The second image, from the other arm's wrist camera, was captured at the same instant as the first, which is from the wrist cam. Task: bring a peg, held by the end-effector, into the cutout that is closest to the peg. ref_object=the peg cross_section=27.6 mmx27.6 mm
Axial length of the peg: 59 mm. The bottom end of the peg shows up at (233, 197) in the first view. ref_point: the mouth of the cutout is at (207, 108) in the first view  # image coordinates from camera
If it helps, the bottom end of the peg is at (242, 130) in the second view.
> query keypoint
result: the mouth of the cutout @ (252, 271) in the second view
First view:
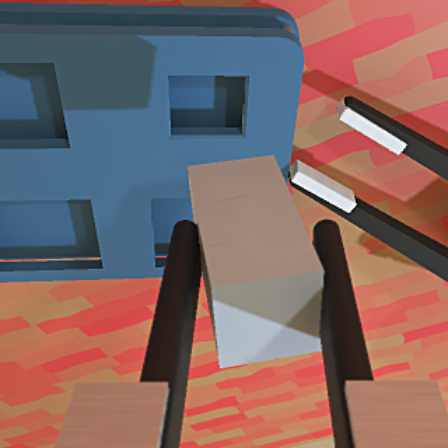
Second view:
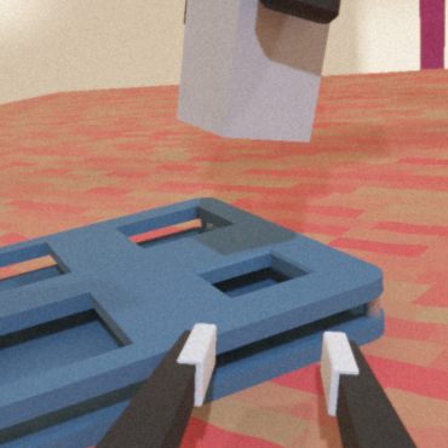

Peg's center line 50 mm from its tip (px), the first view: (262, 297)
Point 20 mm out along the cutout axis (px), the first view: (209, 144)
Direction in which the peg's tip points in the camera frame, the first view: [-0.19, -0.54, 0.82]
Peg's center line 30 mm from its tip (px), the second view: (257, 12)
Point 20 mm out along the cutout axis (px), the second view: (244, 211)
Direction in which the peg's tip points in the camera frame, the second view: [-0.13, 0.90, 0.41]
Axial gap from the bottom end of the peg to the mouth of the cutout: 44.9 mm
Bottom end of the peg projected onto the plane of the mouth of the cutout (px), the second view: (260, 278)
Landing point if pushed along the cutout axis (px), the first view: (226, 110)

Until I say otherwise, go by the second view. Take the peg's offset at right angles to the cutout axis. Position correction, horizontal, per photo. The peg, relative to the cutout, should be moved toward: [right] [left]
Left

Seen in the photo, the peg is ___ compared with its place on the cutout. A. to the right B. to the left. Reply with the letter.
A

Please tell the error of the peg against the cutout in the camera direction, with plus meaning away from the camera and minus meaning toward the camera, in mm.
-6.8 mm

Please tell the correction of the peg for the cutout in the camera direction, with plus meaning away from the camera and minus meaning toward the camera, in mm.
+6.8 mm

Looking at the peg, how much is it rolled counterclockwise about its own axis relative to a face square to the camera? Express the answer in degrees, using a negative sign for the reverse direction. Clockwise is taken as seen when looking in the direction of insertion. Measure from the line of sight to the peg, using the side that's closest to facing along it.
31.8

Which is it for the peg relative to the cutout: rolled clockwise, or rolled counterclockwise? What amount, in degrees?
Counterclockwise, 4.3°

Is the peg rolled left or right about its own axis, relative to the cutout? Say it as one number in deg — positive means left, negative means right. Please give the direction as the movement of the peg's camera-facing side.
-4.3

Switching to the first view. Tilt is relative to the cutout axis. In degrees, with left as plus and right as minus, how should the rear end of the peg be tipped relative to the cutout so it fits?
+6.0°
